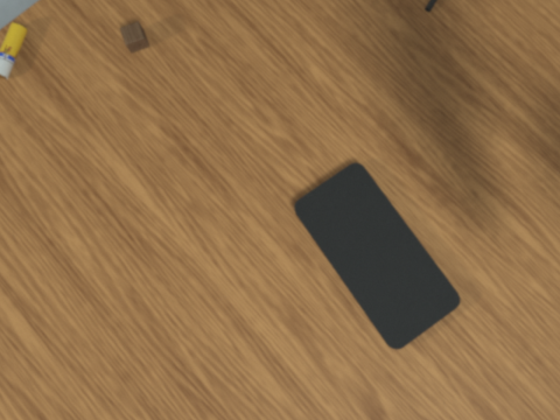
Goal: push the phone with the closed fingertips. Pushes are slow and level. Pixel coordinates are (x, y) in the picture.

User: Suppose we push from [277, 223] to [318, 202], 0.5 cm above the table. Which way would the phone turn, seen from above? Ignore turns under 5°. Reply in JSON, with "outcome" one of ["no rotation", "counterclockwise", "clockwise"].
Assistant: {"outcome": "clockwise"}
